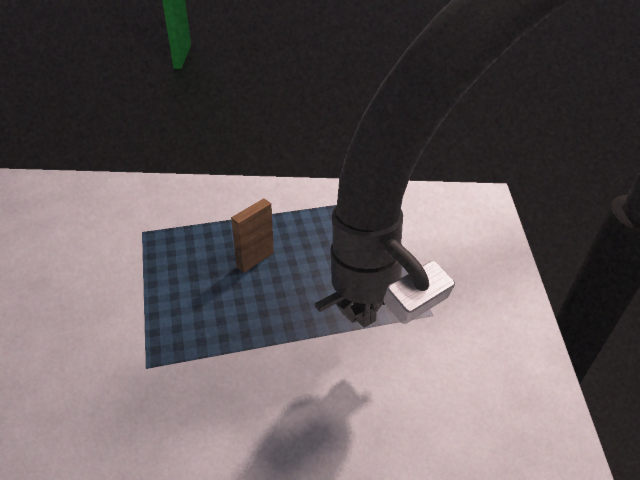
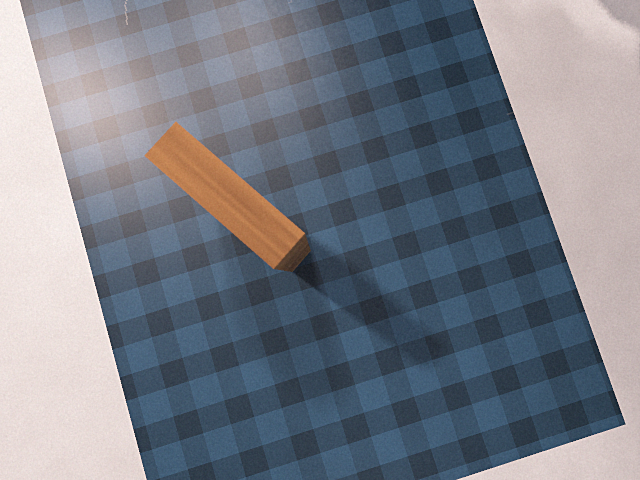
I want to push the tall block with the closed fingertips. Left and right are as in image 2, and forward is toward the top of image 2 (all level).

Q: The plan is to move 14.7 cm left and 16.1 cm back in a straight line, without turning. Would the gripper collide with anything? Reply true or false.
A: true
